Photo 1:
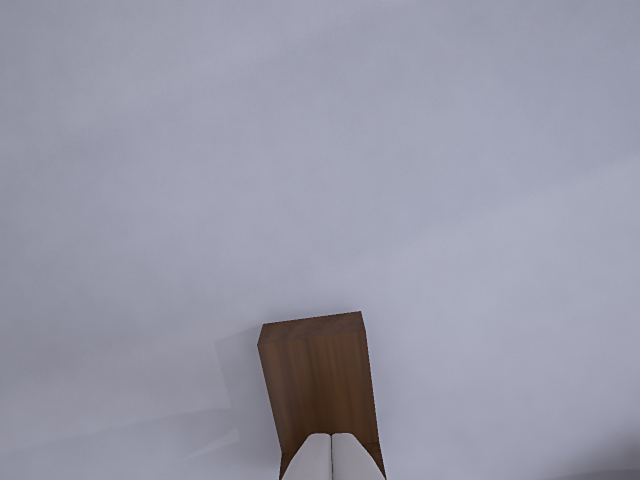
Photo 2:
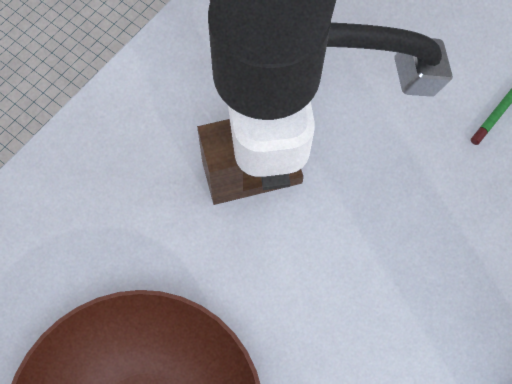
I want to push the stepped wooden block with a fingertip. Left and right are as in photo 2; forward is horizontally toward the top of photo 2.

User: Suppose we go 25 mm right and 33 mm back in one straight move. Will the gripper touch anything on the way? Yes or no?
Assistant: No
